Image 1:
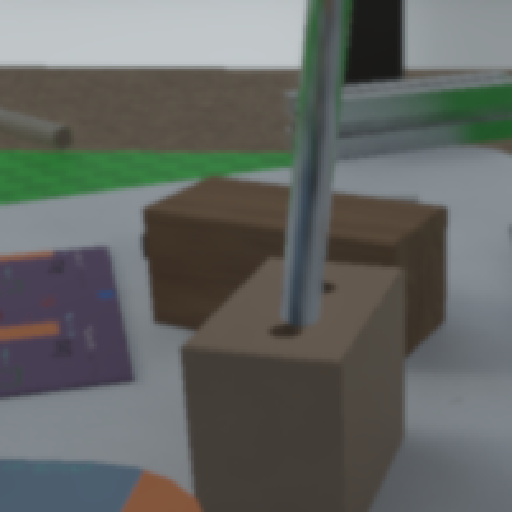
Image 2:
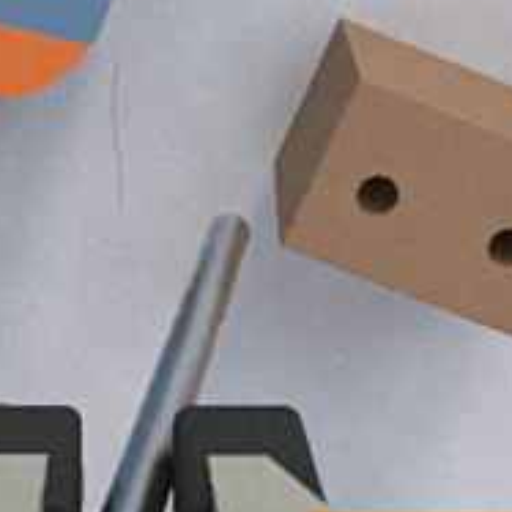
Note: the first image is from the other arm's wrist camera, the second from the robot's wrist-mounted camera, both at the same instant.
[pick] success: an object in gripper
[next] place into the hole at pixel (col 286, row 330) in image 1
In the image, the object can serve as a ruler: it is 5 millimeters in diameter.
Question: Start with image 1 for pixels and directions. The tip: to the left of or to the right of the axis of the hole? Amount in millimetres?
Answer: Right, 1.9 mm
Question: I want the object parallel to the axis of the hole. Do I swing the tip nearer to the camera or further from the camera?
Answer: Nearer
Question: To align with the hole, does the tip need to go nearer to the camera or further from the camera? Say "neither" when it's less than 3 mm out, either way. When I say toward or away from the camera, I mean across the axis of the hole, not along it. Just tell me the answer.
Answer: Further
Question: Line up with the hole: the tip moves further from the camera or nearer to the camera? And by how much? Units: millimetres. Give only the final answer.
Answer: Further, 17.9 mm
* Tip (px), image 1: (299, 319)
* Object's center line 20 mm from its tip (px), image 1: (312, 175)
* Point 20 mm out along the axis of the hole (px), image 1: (279, 198)
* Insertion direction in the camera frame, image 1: [0.00, 0.91, 0.42]
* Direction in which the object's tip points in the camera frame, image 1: [-0.13, 0.84, 0.53]
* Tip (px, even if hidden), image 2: (230, 229)
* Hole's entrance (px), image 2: (377, 195)
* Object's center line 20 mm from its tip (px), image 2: (198, 320)
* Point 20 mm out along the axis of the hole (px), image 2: (396, 260)
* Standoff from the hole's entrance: 9.4 mm
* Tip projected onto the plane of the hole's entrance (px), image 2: (230, 201)
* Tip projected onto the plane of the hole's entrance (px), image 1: (302, 384)
